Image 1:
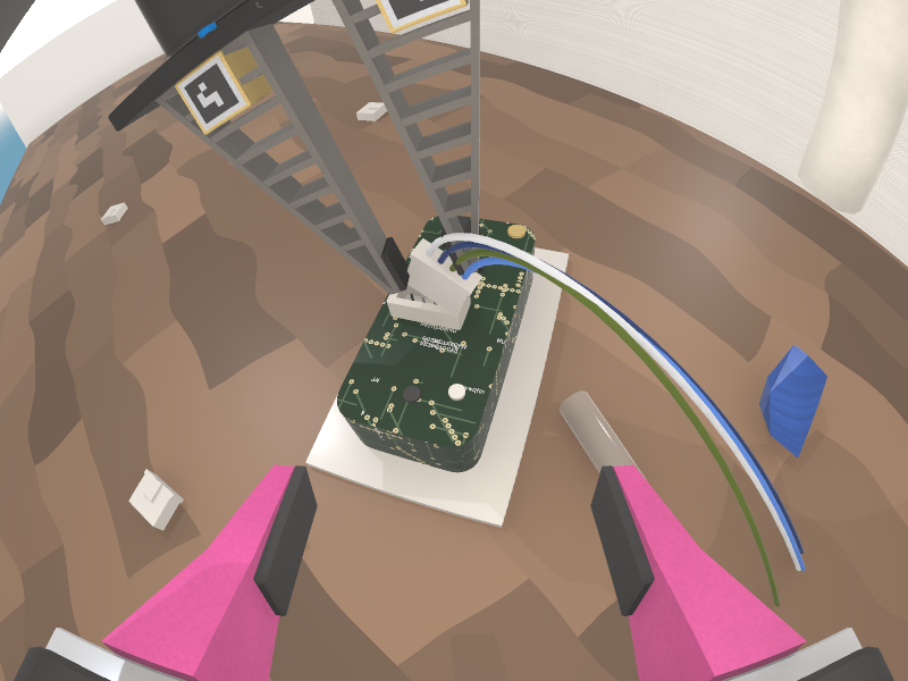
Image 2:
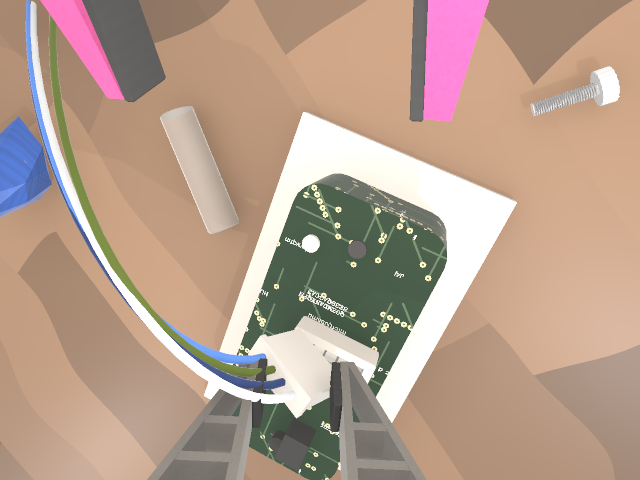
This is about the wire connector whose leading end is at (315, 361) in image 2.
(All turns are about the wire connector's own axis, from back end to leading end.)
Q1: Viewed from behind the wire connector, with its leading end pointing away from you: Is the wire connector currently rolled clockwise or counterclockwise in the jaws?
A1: Clockwise
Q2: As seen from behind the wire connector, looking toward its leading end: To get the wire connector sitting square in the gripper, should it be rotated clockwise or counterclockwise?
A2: Counterclockwise
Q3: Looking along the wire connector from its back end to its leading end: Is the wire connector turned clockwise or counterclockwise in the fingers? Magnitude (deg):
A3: 35 deg clockwise
